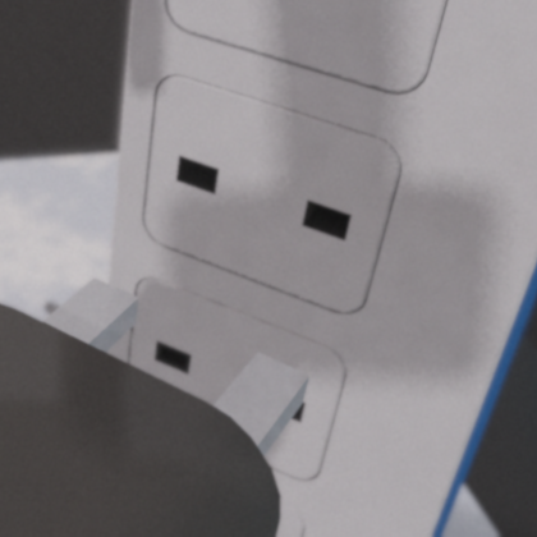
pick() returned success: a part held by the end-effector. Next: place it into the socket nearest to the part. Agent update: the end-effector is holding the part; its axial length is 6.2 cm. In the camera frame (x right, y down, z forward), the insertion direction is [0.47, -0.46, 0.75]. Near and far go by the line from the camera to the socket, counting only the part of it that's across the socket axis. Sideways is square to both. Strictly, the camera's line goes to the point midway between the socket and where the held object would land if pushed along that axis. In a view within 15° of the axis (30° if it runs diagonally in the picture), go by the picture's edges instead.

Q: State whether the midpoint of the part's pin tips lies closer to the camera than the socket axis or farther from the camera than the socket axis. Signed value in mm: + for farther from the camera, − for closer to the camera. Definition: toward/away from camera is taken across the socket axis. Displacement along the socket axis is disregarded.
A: -10.2
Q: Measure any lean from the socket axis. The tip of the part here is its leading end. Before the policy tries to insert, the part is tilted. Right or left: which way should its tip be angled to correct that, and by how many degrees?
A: Left, 3 degrees
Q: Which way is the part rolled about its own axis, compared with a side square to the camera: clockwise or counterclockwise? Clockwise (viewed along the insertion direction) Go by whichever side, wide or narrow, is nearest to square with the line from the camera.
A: counterclockwise
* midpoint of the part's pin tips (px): [196, 335]
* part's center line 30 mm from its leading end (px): [39, 501]
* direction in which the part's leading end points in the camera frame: [0.52, -0.44, 0.74]
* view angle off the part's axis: 45°
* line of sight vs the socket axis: 36°
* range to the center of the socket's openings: 15.4 cm
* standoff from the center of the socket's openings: 43.2 mm
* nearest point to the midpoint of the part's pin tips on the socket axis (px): [122, 350]
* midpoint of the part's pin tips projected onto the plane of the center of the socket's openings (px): [324, 177]
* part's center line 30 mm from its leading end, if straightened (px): [54, 510]
